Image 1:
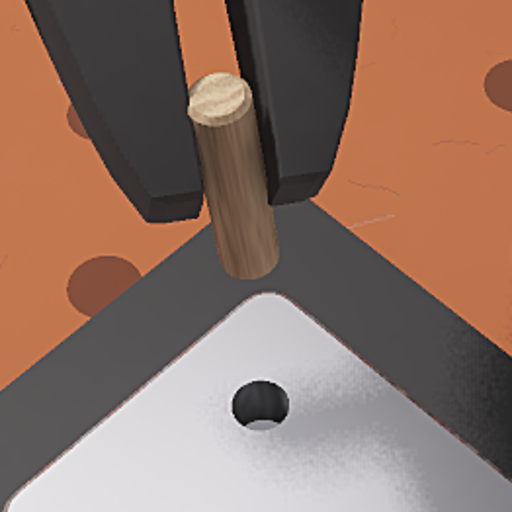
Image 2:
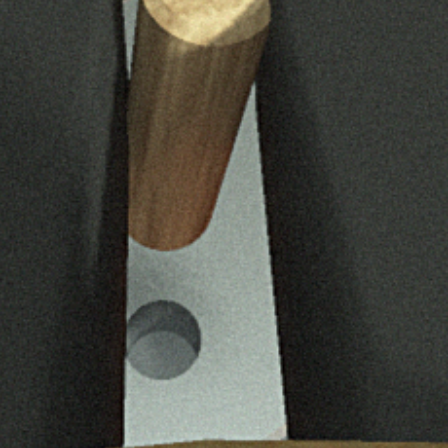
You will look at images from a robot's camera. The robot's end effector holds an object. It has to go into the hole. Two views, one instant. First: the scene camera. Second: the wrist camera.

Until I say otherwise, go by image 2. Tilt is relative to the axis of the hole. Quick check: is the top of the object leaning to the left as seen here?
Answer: No.
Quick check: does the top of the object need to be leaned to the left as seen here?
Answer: Yes.
